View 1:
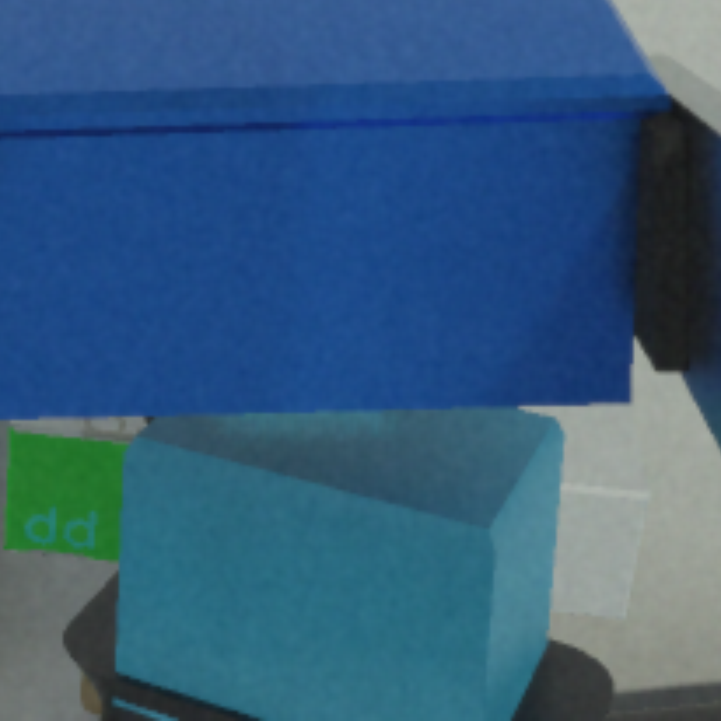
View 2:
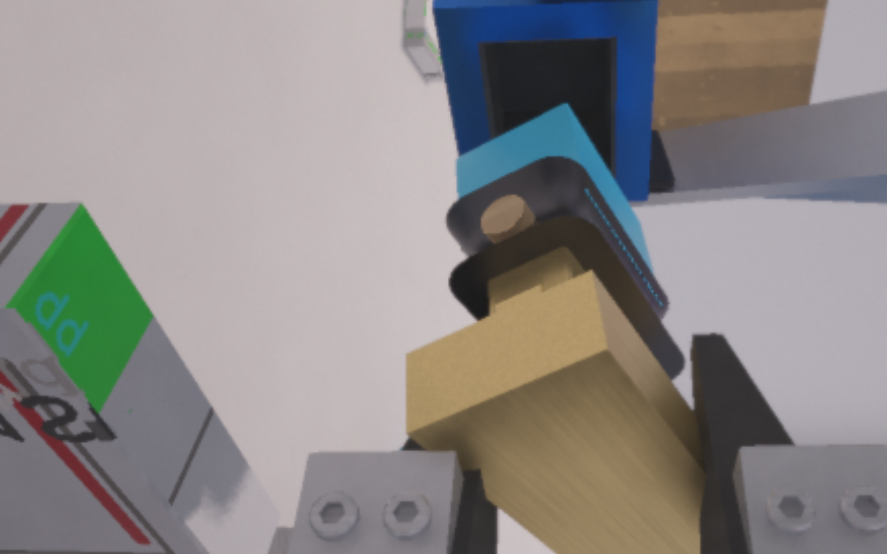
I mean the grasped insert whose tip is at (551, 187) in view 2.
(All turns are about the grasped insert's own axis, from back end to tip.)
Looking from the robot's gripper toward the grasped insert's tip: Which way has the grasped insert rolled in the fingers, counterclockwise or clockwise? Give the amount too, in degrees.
25° counterclockwise

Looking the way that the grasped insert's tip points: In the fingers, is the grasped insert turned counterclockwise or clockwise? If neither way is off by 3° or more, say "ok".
counterclockwise
